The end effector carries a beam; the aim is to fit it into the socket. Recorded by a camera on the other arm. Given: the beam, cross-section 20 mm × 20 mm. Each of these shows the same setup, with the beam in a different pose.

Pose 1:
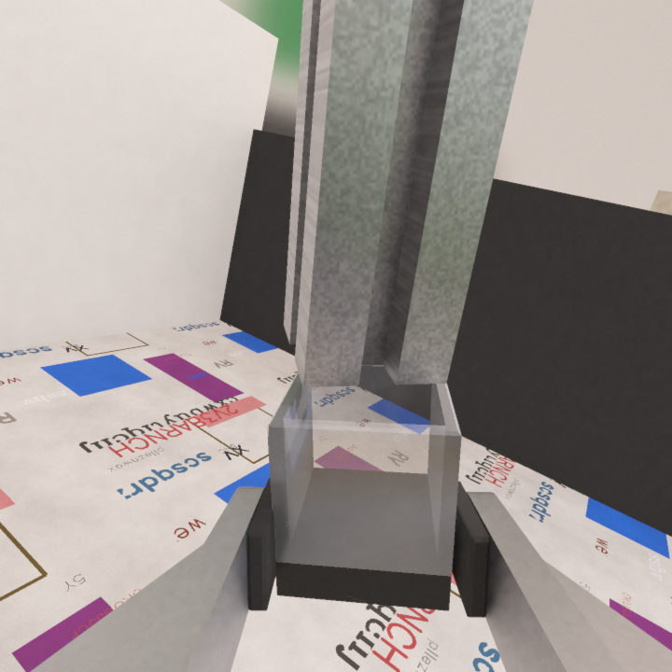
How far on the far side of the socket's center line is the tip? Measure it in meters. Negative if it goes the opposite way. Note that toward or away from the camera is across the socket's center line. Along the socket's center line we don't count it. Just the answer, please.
+0.0037
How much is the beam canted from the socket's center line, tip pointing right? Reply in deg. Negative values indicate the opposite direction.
-7
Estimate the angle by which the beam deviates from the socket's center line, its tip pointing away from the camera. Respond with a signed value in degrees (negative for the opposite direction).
+7
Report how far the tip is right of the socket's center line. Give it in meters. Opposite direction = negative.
-0.0015
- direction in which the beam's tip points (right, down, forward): [-0.10, 0.91, 0.41]
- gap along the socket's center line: 0.0047 m

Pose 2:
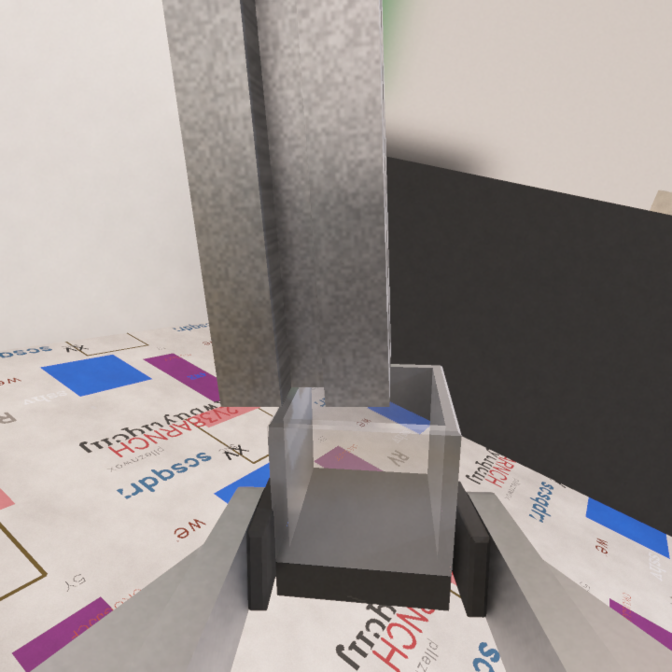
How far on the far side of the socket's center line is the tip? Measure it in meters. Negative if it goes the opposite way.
-0.0036
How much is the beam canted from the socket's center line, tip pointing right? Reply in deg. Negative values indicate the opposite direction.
+3
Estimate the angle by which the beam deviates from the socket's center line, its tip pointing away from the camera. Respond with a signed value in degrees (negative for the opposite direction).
+1
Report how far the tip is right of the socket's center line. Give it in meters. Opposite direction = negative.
-0.0071
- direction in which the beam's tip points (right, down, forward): [0.06, 0.95, 0.30]
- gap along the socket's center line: 0.0039 m

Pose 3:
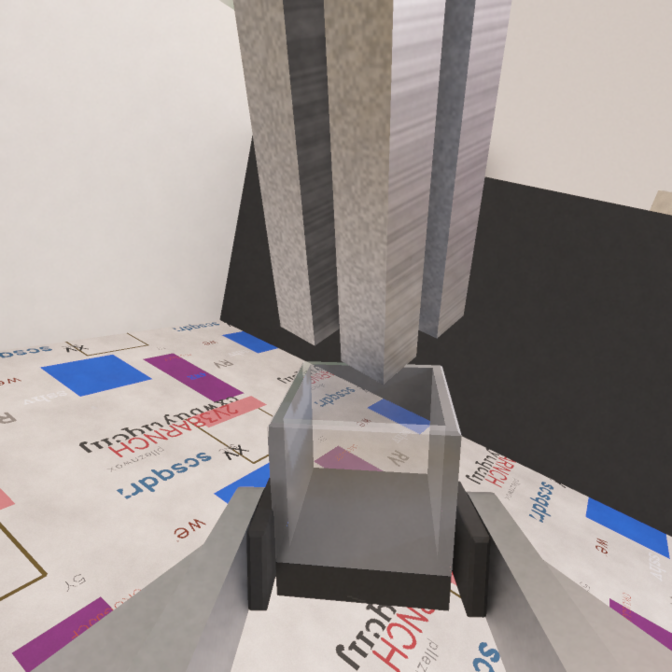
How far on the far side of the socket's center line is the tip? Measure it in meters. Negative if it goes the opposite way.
+0.0066
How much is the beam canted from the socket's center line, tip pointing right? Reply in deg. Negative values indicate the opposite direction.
0
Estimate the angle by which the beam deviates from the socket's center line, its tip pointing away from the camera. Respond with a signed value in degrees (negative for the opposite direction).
+22
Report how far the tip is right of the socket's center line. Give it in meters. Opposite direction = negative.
+0.0006
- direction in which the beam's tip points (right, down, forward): [0.04, 0.79, 0.62]
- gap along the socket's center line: 0.0088 m

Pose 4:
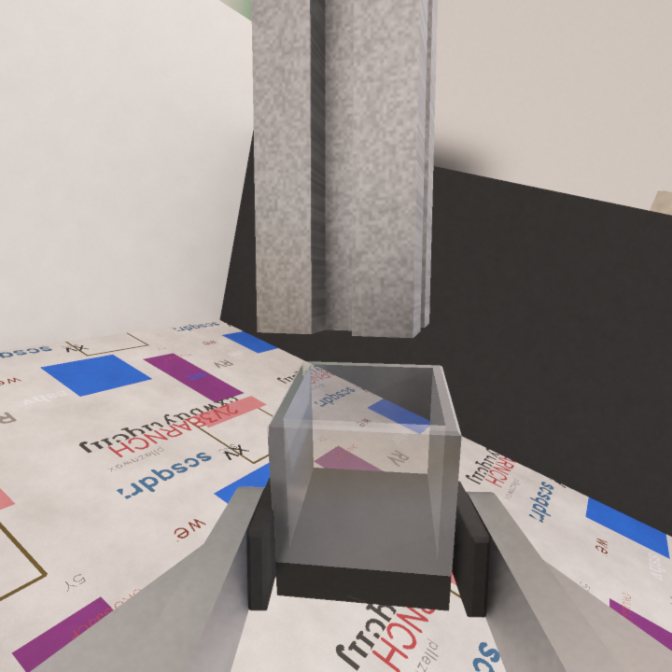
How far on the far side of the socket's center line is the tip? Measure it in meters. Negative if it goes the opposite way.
+0.0011
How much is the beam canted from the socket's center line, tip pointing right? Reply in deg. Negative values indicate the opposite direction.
0
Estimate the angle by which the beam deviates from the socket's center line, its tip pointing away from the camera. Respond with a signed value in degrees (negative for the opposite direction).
-10
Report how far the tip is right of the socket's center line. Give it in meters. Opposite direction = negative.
-0.0023
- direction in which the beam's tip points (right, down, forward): [0.00, 0.99, 0.12]
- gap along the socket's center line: 0.0092 m

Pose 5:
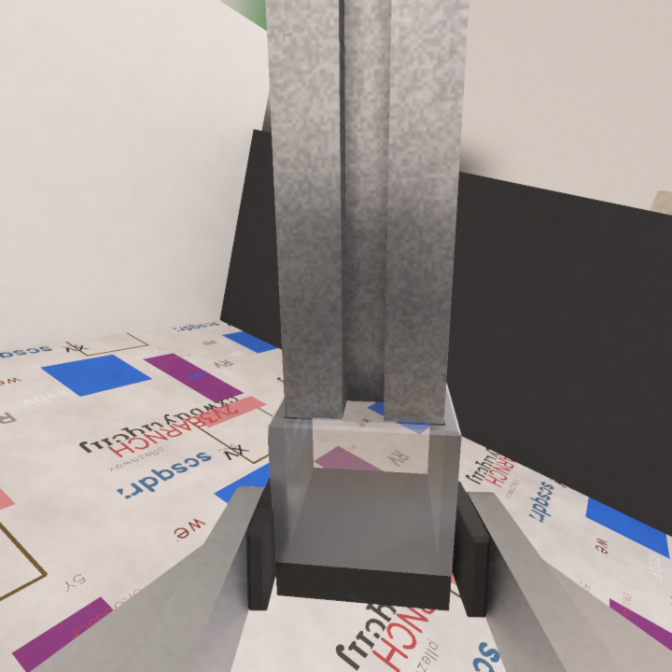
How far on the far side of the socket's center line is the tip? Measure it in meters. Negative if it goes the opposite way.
0.0000
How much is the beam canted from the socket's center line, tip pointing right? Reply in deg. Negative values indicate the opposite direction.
0
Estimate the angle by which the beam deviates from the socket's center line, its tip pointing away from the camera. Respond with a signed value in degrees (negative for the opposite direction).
0
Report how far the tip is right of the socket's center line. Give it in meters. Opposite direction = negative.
0.0000
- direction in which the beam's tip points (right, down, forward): [0.01, 0.96, 0.28]
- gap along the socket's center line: 0.0001 m

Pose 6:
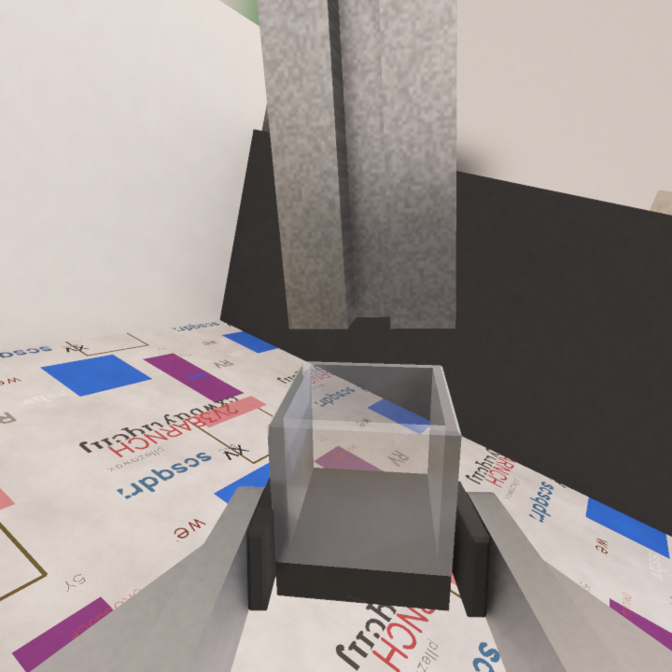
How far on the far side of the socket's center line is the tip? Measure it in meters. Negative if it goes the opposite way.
+0.0002
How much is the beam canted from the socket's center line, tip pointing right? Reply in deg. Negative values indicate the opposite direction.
+3
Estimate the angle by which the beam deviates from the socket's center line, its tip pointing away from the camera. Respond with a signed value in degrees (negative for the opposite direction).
0
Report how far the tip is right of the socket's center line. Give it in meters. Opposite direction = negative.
+0.0017
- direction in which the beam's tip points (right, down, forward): [0.07, 0.96, 0.28]
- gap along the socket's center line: 0.0121 m

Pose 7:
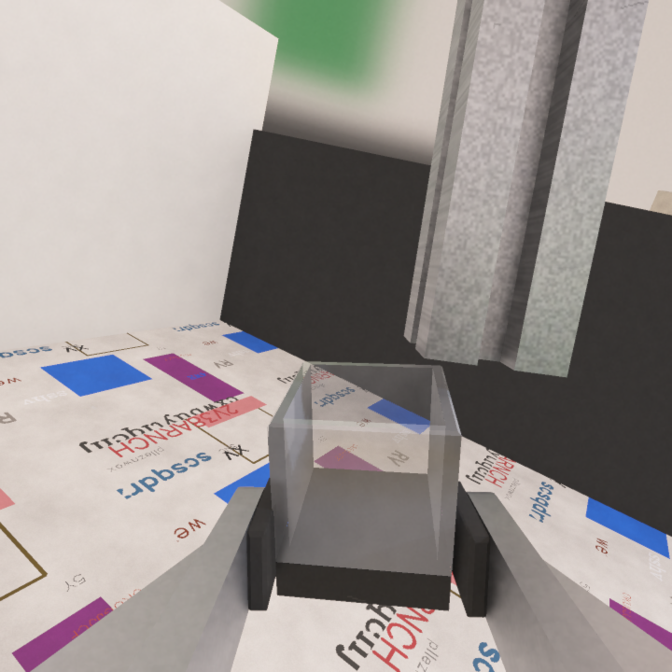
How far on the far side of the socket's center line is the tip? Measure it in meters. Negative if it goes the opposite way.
+0.0104
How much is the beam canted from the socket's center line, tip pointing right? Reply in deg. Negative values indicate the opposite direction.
-7
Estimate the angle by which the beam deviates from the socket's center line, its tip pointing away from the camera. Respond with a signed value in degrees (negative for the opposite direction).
-9
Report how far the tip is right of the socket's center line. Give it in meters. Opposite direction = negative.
+0.0158
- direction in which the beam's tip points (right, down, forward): [-0.13, 0.98, 0.15]
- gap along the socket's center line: 0.0029 m

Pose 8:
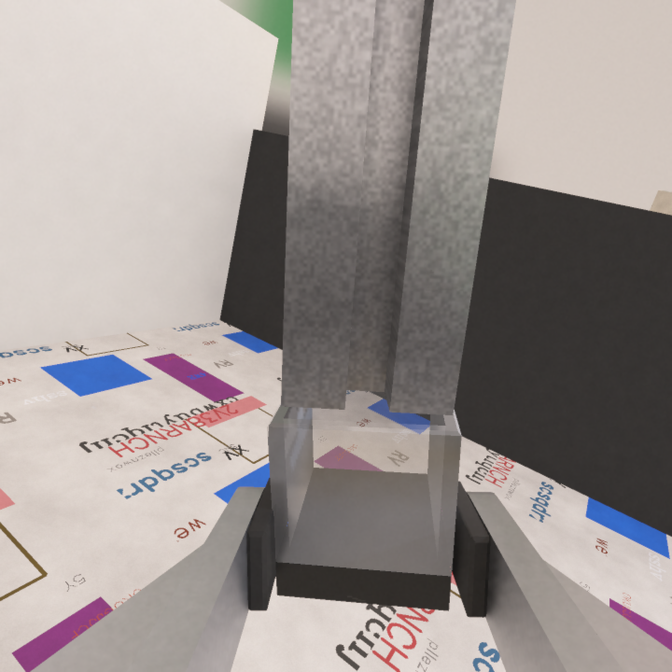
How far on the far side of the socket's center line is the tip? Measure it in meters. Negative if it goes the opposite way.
-0.0040
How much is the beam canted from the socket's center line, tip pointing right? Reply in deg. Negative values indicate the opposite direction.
-4
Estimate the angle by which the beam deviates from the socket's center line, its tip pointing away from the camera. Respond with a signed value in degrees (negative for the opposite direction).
+1
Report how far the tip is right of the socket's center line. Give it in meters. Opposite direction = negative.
-0.0008
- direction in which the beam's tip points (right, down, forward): [-0.06, 0.95, 0.30]
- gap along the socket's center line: 0.0035 m
